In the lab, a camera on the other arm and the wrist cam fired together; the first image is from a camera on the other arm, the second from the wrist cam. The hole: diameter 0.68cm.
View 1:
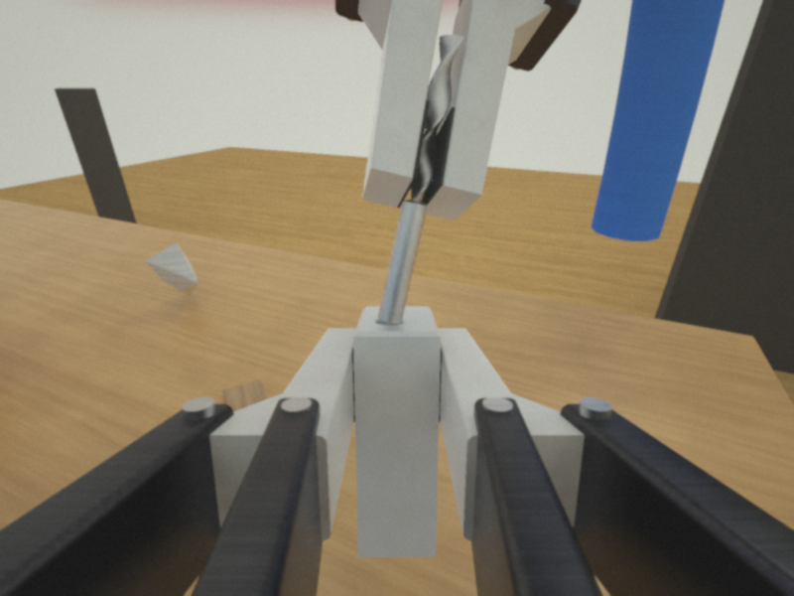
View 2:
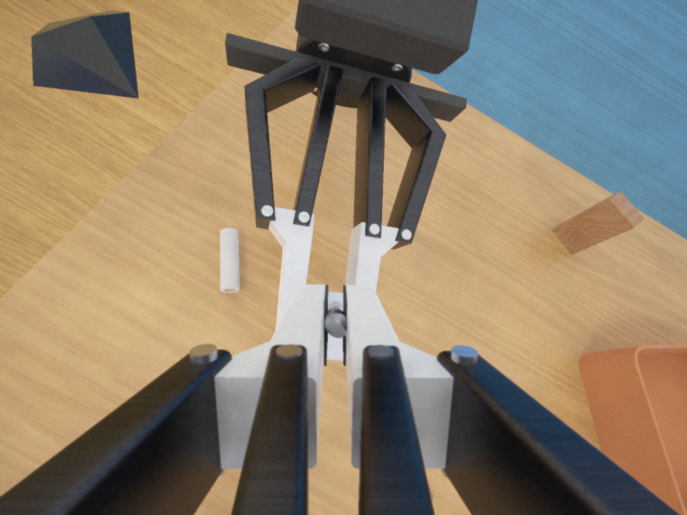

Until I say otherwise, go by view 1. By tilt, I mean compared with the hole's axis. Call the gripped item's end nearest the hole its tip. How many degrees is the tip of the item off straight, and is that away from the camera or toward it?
2°, toward the camera
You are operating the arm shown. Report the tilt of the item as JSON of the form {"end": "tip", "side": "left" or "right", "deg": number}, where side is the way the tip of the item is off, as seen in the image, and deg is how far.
{"end": "tip", "side": "left", "deg": 12}
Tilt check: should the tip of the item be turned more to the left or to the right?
right
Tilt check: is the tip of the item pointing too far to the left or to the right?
left
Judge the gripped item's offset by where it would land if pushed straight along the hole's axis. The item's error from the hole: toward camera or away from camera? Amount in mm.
Toward camera, 3.5 mm.
